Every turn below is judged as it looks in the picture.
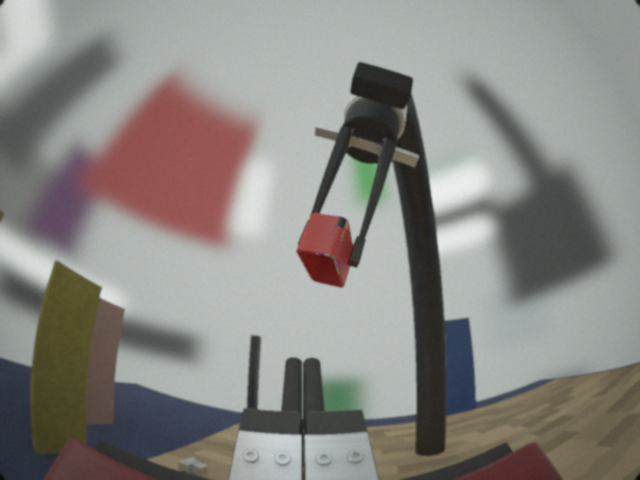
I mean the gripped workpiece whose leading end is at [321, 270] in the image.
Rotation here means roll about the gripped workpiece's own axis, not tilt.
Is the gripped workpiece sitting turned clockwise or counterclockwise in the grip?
counterclockwise
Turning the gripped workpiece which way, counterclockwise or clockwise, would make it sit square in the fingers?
clockwise
